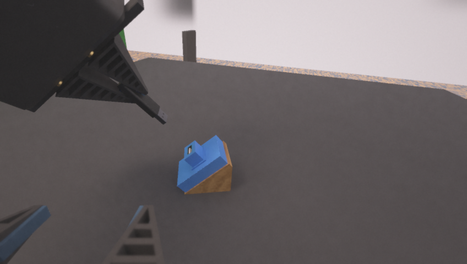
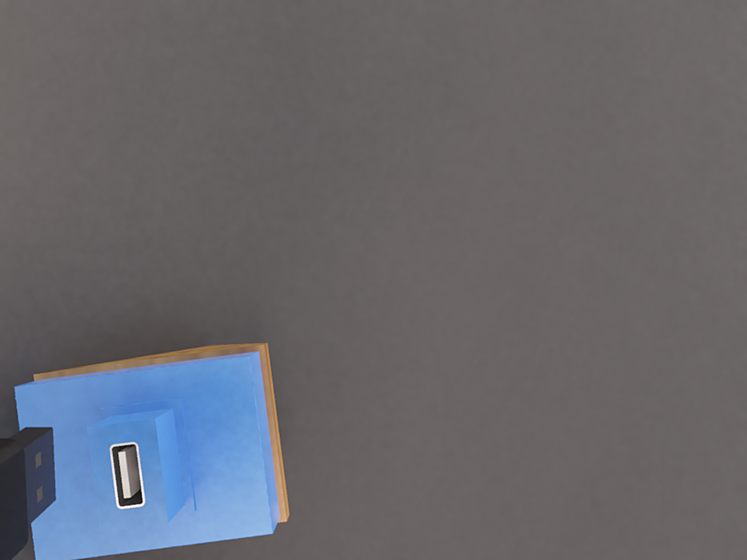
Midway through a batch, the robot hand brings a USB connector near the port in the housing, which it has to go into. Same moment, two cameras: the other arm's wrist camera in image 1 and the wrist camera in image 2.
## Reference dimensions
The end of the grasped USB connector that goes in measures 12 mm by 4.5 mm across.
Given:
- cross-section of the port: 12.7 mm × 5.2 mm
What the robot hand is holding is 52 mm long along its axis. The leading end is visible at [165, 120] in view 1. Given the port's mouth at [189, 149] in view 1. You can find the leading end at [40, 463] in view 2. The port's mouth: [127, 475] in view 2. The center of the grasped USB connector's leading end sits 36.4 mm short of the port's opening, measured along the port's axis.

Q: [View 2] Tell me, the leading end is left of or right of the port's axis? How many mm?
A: 0.9 mm left

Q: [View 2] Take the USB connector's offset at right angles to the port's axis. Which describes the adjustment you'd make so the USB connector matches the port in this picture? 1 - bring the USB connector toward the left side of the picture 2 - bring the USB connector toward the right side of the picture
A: 2
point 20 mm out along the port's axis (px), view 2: [88, 504]
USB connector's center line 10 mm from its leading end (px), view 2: [9, 488]
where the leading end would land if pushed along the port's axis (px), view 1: [190, 143]
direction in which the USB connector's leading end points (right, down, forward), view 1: [0.54, 0.61, 0.58]
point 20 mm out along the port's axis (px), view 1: [176, 137]

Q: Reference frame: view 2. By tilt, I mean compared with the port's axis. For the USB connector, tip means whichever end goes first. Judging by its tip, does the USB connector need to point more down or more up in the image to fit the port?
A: down

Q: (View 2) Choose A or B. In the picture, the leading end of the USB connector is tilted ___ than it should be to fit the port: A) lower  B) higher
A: B
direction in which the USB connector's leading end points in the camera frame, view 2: [-0.02, -0.09, 1.00]
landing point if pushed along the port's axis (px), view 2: [123, 420]
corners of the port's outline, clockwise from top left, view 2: [111, 446], [136, 443], [143, 504], [118, 507]

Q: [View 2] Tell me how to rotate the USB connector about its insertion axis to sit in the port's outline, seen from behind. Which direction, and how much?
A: Counterclockwise, 7 degrees

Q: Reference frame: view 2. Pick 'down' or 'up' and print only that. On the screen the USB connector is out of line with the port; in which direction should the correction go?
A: down

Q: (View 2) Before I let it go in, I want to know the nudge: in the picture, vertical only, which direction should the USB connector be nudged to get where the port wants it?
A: Down
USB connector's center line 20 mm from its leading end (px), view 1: [150, 106]

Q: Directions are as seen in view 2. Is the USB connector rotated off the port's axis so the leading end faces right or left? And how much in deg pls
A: 1 degree left

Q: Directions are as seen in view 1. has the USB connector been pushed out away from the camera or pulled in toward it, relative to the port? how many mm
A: pushed out away from the camera, 10.2 mm

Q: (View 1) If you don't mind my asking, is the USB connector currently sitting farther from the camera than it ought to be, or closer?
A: farther

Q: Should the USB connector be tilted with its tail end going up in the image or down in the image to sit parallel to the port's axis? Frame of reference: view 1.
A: up

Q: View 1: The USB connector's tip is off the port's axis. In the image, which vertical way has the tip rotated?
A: Up
